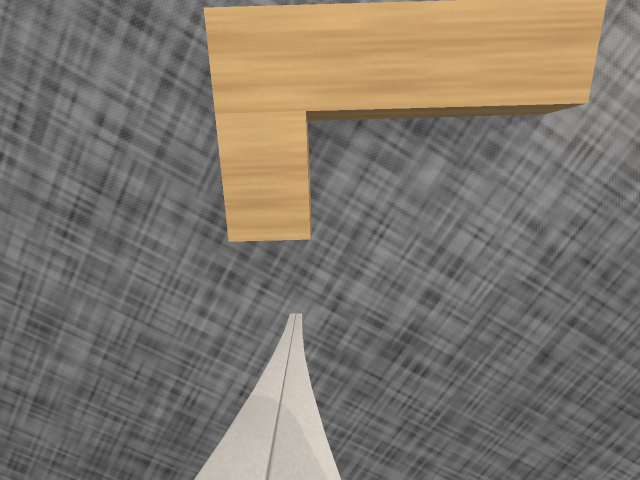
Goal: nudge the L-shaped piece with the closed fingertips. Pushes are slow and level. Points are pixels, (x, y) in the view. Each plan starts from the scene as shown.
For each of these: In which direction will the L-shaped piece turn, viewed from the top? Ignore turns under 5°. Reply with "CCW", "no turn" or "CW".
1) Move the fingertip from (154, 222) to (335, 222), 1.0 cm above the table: CCW
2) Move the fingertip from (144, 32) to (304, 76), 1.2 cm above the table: no turn
